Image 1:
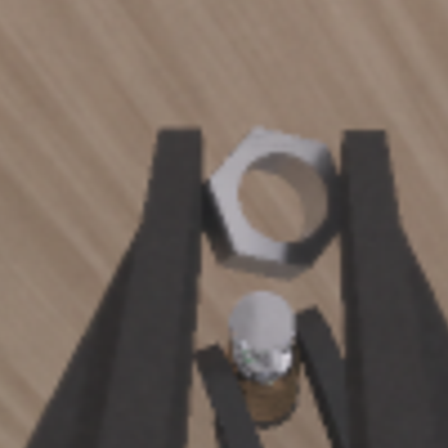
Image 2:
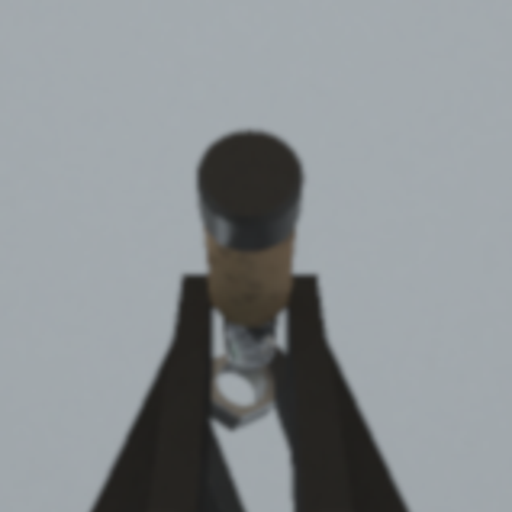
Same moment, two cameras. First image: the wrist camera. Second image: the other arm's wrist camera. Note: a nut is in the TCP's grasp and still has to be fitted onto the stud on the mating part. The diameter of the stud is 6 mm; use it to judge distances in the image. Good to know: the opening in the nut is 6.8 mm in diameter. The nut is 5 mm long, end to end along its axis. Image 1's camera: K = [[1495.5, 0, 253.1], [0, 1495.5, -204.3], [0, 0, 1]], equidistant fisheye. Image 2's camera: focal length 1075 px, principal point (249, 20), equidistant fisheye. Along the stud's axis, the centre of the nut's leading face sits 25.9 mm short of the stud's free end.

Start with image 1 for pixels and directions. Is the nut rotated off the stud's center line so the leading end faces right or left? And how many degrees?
Left, 18°

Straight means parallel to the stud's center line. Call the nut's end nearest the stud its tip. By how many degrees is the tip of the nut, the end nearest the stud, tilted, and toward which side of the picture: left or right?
18° to the left

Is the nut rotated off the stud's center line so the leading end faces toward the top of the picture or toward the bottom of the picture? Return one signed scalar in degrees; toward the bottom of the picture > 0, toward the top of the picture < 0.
-1

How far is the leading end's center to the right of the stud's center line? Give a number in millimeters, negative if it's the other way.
0

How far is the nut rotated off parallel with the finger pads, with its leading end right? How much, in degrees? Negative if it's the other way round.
-18

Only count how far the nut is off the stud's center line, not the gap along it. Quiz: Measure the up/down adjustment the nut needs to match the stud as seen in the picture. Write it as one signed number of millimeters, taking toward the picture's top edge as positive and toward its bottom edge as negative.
-3 mm

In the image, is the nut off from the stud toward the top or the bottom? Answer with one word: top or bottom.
top
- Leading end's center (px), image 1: (261, 214)
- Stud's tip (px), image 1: (261, 320)
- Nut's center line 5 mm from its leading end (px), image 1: (282, 197)
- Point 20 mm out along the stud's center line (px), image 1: (260, 267)
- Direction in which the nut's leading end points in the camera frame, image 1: [-0.30, 0.49, 0.82]
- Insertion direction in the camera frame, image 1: [0.01, 0.53, 0.85]
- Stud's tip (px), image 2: (249, 345)
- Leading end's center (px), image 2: (241, 382)
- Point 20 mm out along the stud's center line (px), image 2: (249, 389)
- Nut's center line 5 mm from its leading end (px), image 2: (231, 395)
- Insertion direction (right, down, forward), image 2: [0.00, -0.56, -0.83]
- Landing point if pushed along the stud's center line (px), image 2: (240, 324)
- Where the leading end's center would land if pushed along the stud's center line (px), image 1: (262, 291)
